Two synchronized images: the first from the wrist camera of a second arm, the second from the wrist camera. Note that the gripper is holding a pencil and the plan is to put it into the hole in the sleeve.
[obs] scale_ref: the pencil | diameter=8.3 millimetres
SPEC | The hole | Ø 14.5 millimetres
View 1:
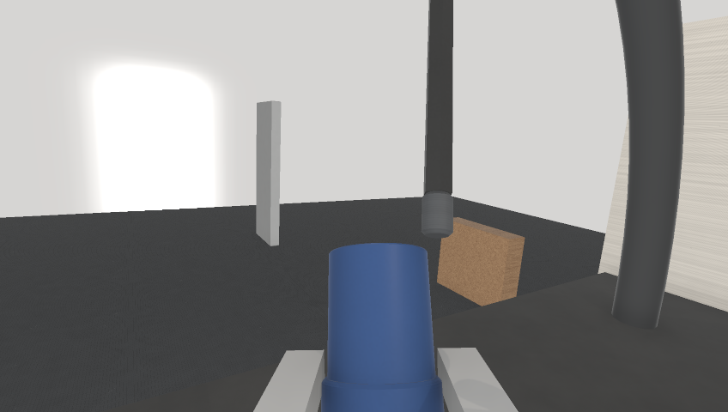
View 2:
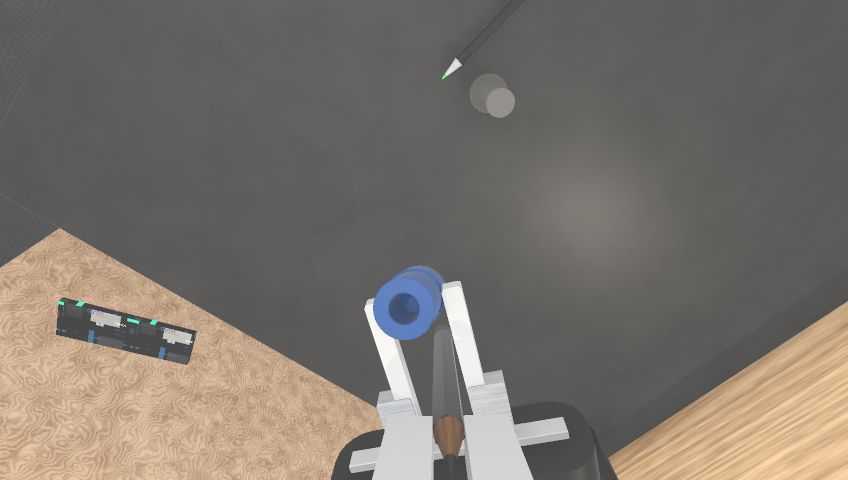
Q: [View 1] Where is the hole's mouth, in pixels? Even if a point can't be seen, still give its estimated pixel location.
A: (377, 253)

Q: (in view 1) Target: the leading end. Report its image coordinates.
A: (436, 235)

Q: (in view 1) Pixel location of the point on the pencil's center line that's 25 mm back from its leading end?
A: (438, 149)

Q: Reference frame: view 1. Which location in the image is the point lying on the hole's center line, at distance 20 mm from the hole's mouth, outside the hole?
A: (376, 190)

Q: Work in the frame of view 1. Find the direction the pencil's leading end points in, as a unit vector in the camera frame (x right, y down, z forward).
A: [-0.07, 0.96, -0.28]

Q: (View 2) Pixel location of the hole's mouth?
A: (403, 309)

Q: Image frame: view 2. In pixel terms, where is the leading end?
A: (442, 333)

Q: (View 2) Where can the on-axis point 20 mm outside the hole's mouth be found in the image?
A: (395, 317)

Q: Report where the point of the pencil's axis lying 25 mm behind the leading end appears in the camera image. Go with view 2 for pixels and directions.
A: (443, 348)

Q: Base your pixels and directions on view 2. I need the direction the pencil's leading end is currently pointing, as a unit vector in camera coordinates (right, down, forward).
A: [0.03, -0.02, 1.00]

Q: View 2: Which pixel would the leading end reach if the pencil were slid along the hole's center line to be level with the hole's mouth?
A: (443, 332)

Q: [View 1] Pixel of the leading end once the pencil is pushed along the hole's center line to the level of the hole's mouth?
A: (437, 241)

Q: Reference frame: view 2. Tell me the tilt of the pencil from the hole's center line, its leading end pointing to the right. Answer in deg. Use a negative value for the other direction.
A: -5

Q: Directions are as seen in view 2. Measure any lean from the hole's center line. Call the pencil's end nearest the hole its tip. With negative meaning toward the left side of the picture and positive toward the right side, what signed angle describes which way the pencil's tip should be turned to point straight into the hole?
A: +5°

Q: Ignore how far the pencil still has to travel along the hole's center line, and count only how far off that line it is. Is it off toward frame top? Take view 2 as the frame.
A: No

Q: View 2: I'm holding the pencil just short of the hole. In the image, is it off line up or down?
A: down

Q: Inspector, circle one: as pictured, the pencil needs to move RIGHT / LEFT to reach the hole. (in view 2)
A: Left

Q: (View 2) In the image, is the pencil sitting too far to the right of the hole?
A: Yes

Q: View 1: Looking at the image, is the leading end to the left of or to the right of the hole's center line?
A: right
